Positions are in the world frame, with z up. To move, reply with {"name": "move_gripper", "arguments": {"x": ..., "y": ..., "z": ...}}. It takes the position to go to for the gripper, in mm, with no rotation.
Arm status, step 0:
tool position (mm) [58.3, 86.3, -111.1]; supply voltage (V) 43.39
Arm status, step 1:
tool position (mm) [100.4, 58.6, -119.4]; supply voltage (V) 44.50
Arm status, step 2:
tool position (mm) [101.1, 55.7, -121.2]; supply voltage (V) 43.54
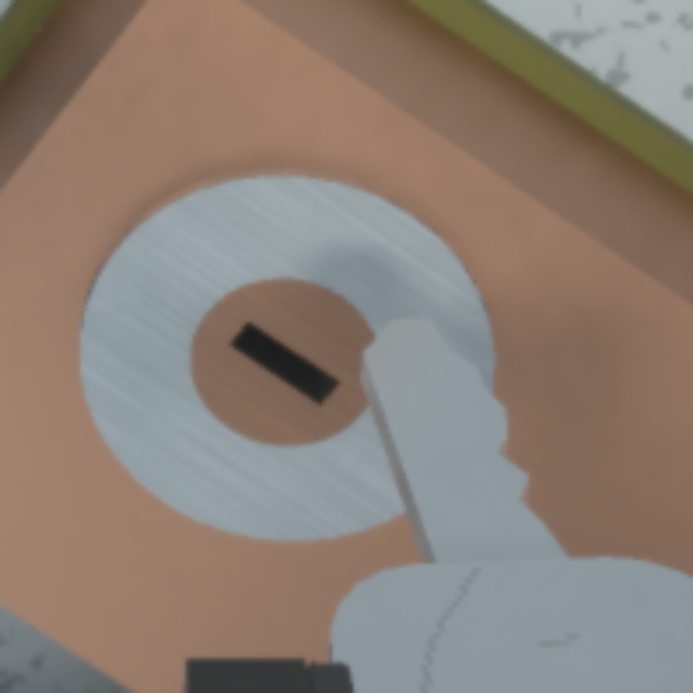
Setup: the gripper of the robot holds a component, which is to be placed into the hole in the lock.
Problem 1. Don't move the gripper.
{"name": "move_gripper", "arguments": {"x": 101.1, "y": 55.7, "z": -121.2}}

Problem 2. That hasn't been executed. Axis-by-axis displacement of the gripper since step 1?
[0.7, -2.9, -1.8]

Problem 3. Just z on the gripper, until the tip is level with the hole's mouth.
{"name": "move_gripper", "arguments": {"x": 101.1, "y": 55.7, "z": -132.9}}
